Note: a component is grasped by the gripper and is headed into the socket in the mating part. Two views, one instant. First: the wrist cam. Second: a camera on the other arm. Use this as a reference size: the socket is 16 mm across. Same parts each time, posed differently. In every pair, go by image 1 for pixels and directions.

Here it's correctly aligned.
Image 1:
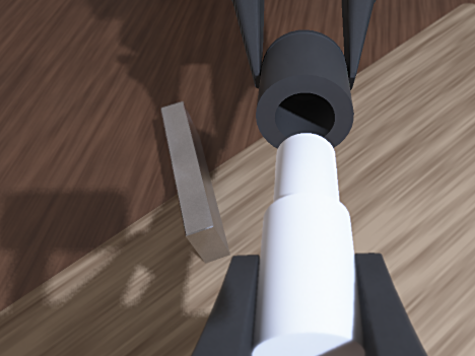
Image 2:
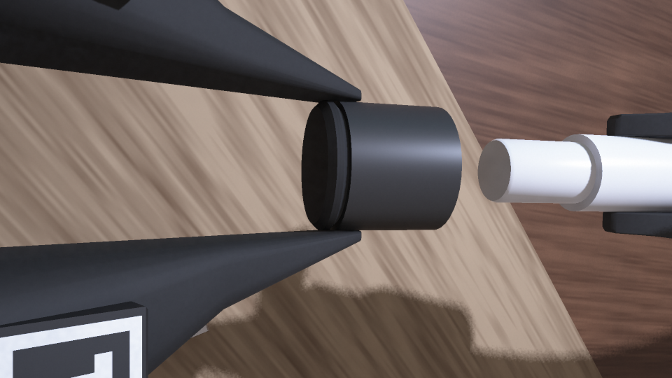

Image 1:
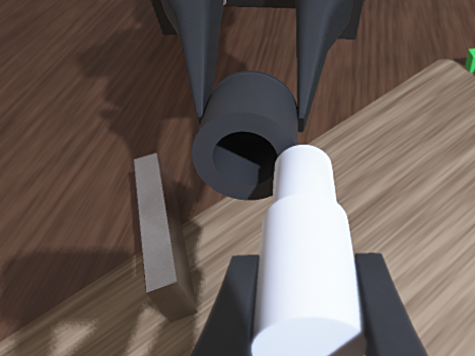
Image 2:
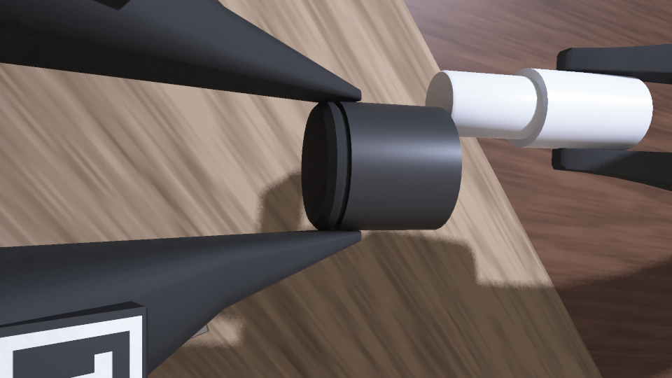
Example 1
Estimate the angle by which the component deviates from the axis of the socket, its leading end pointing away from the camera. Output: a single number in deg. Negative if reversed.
-0.5
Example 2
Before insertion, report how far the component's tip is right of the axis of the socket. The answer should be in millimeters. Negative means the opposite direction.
+14.2
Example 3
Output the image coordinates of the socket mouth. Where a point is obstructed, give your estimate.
[245, 159]
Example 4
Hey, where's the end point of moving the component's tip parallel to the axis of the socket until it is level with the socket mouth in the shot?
[302, 163]

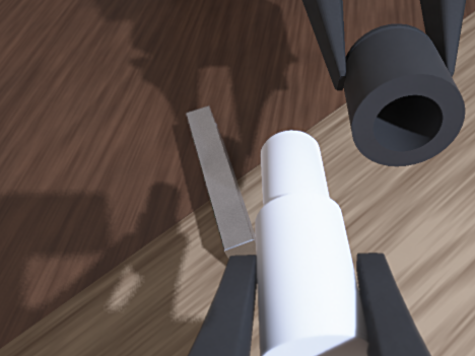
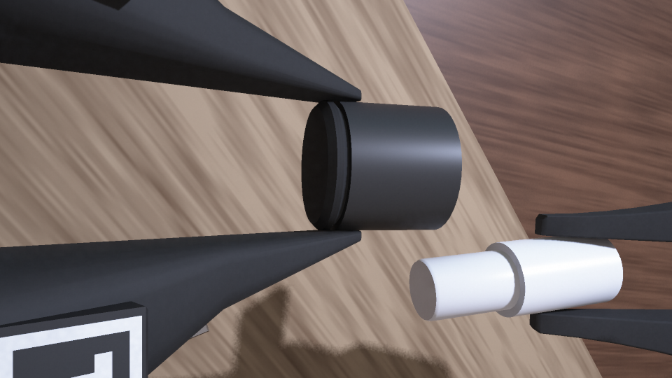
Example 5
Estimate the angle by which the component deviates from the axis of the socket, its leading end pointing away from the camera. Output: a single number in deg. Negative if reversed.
-3.2
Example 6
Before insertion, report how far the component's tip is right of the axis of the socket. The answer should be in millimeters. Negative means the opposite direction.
-28.1
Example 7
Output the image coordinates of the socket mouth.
[407, 125]
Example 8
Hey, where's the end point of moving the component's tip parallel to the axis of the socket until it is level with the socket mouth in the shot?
[290, 148]

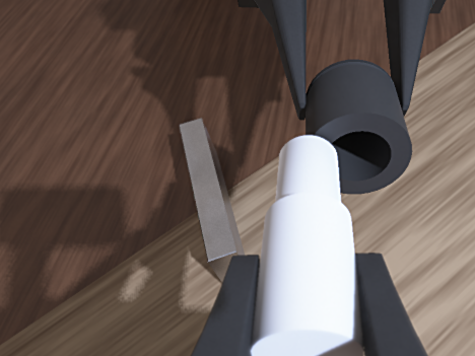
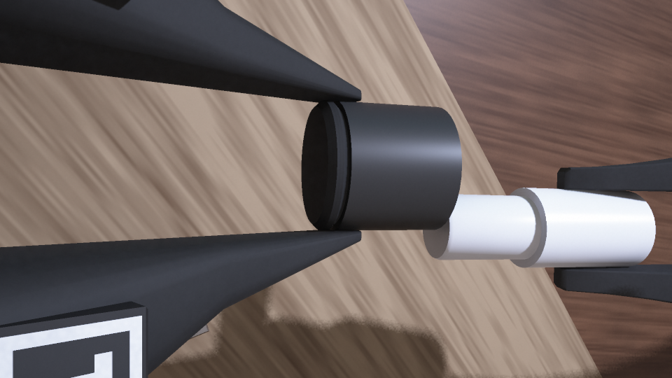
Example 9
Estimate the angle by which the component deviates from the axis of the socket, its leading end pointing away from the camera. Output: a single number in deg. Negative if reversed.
+0.8
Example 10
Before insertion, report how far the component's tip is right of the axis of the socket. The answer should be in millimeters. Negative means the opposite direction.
-12.2
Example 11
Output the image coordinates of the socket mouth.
[358, 157]
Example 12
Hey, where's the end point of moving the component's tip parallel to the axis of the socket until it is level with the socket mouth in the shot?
[308, 155]

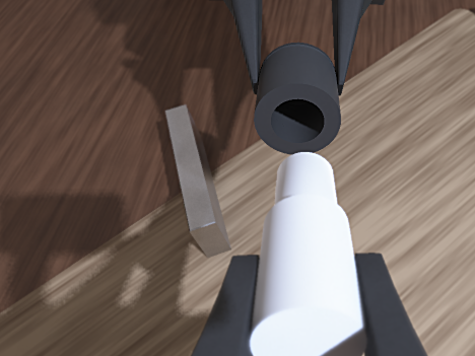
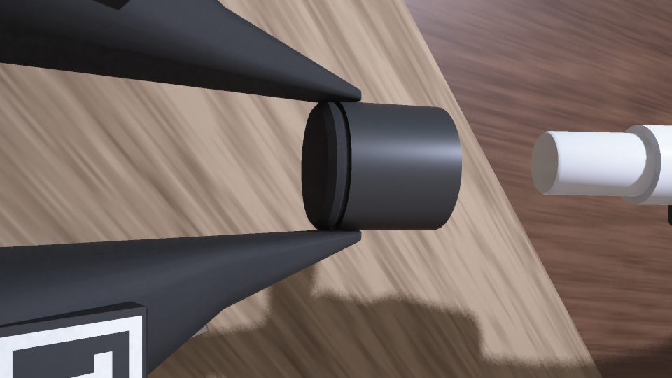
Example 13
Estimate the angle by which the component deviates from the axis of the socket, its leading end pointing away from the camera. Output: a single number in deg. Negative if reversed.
+11.5
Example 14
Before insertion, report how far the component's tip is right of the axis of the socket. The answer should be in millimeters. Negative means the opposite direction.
+1.9
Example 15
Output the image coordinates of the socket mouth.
[297, 122]
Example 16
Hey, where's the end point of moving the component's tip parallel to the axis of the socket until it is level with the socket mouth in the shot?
[304, 115]

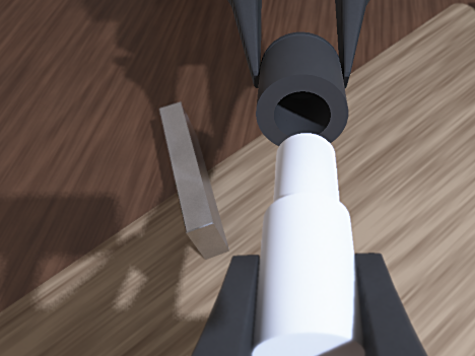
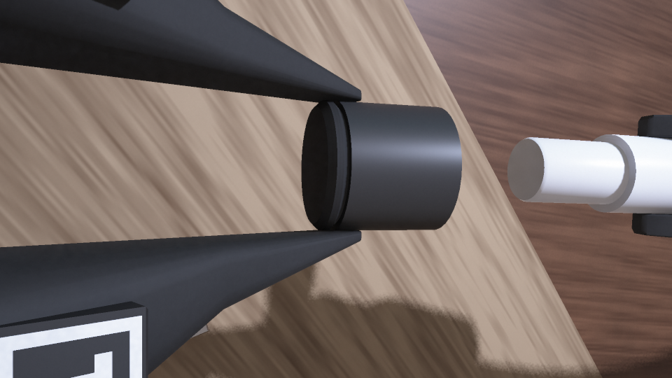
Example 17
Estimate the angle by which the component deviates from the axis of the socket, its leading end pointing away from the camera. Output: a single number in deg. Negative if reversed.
0.0
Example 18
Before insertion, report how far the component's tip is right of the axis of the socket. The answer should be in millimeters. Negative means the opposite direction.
+0.4
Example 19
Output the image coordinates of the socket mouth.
[302, 116]
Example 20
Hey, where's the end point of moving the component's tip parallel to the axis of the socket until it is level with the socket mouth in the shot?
[303, 106]
